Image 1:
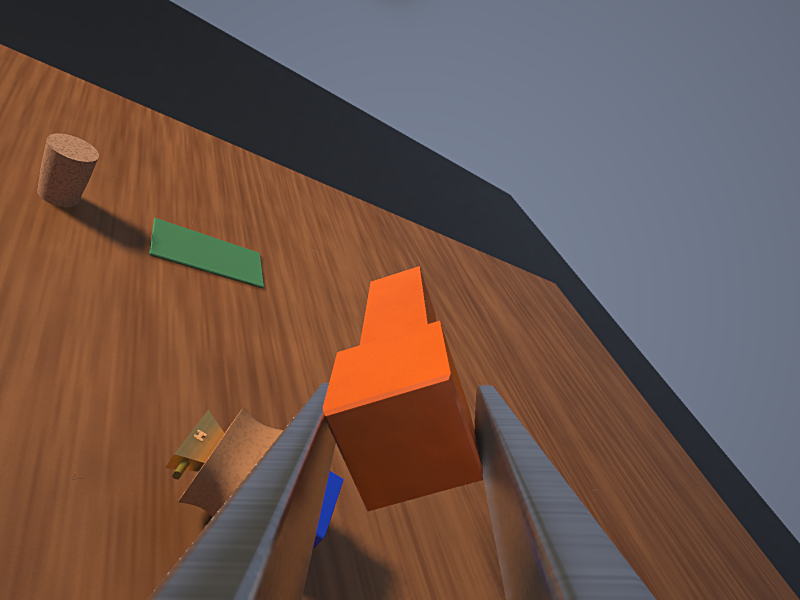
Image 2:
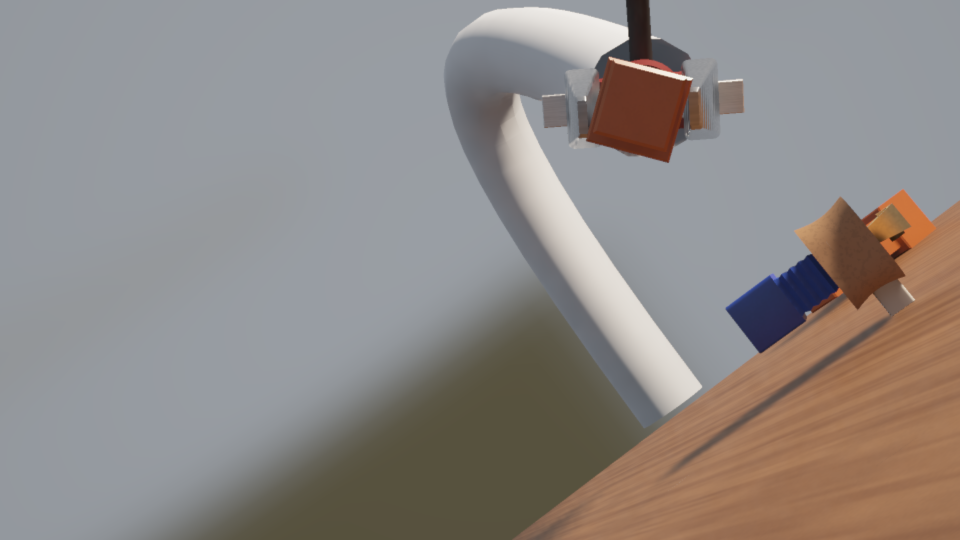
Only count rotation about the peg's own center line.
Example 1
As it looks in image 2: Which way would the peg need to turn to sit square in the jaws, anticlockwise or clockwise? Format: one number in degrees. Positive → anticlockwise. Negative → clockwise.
+19
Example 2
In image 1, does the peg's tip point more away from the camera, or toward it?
Away
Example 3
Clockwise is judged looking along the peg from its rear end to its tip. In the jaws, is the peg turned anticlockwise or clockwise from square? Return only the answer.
Anticlockwise
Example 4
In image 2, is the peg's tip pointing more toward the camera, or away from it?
Toward
